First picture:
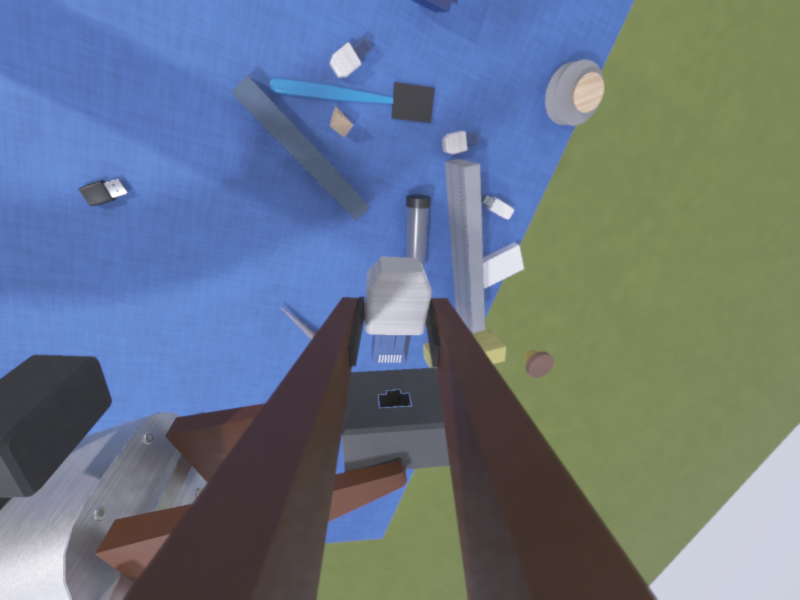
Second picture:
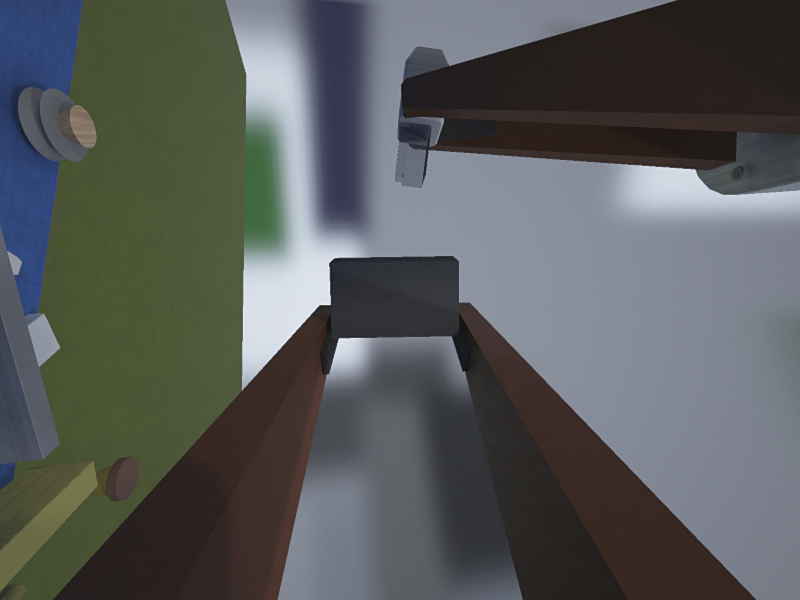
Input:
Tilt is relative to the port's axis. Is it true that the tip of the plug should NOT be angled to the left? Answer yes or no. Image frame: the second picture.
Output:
yes
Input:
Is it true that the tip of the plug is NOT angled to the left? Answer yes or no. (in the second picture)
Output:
no
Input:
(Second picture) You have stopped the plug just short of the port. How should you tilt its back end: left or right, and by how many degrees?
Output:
Left, 8°
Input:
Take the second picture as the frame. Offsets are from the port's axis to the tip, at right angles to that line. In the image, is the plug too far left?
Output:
No
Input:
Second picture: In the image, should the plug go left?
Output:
Yes
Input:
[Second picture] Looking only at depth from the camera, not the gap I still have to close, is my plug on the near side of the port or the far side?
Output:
It's on the near side.
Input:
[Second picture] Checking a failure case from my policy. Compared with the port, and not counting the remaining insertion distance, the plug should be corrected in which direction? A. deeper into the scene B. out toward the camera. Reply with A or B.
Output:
A
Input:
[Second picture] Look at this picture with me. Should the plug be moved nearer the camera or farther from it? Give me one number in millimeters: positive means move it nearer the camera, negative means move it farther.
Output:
-2.6 mm
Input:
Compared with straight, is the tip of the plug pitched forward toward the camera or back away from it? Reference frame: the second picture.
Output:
The tip is pitched forward toward the camera.
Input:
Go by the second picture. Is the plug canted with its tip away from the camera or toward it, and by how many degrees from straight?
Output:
Tip toward the camera, 5°
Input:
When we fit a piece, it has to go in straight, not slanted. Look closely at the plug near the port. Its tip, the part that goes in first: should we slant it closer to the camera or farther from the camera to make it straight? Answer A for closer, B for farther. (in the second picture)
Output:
B
